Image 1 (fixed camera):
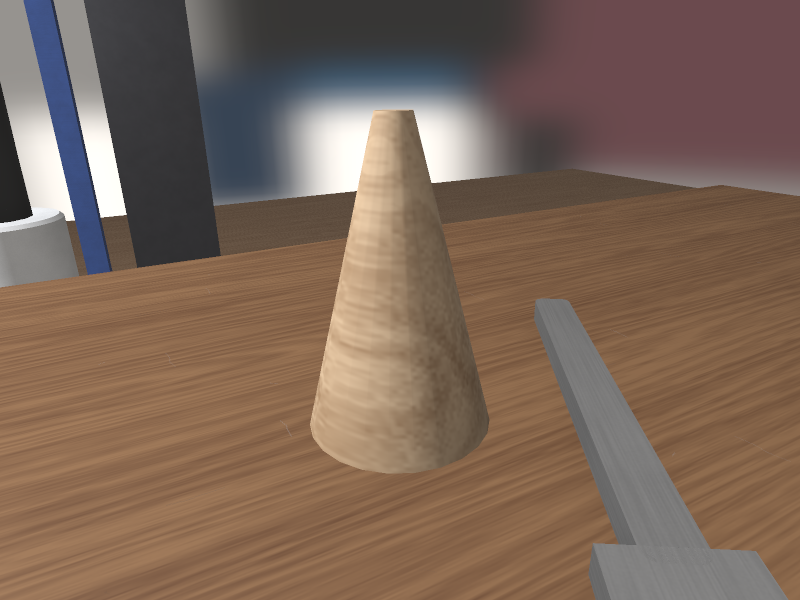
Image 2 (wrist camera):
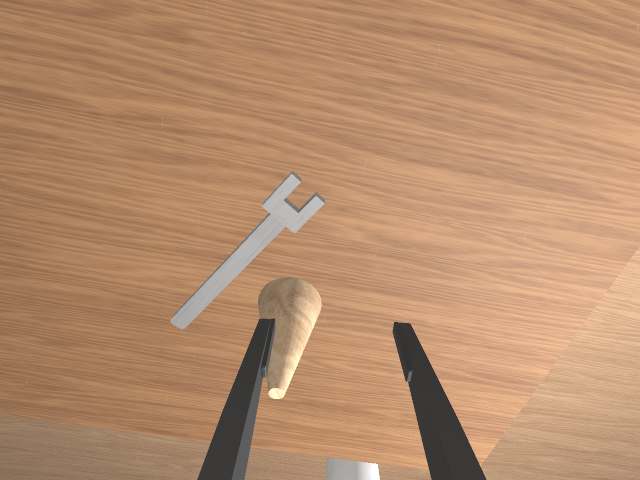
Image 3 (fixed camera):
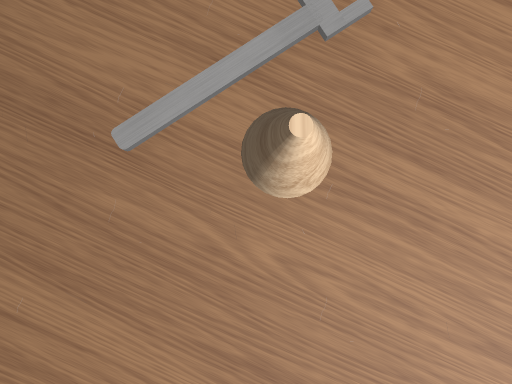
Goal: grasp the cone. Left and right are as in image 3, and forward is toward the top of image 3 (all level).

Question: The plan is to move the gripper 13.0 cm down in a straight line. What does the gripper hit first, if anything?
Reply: The wrench
